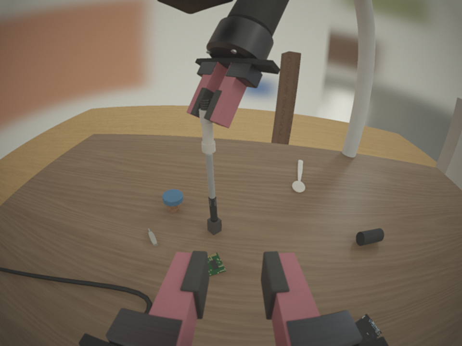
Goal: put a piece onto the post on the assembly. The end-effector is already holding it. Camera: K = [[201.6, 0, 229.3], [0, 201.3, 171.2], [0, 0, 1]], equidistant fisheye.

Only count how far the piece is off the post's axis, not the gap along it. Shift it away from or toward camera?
Away
